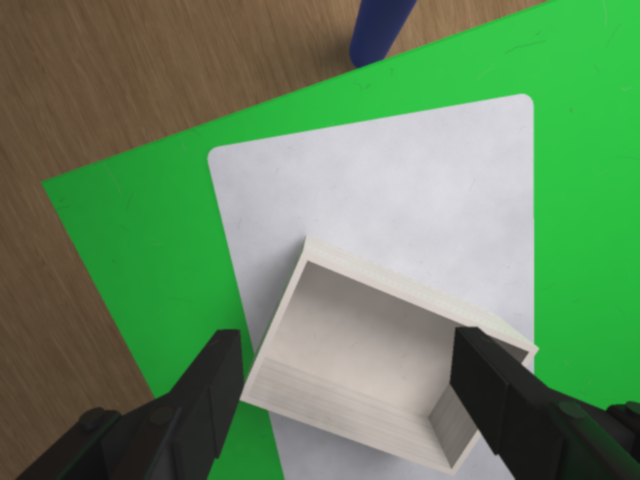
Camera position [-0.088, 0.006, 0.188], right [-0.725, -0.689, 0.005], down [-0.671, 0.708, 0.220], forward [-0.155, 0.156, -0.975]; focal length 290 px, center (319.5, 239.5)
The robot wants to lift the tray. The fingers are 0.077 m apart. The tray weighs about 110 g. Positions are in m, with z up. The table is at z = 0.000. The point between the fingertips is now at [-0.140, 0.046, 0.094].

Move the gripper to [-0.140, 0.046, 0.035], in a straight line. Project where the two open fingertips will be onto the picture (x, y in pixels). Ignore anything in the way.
[269, 294] and [405, 292]

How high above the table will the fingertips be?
0.035 m

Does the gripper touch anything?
Yes.

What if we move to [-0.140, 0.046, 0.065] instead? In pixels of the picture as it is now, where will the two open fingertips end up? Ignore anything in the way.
[259, 319] and [425, 317]

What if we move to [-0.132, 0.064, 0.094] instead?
[194, 374] and [401, 372]

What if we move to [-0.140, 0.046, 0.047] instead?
[265, 302] and [411, 301]

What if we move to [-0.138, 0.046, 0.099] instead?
[235, 364] and [457, 361]

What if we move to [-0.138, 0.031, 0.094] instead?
[266, 325] and [481, 323]

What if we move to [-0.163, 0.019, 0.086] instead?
[338, 335] and [535, 333]

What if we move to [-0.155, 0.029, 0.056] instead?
[308, 306] and [464, 304]

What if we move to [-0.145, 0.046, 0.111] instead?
[239, 403] and [487, 400]
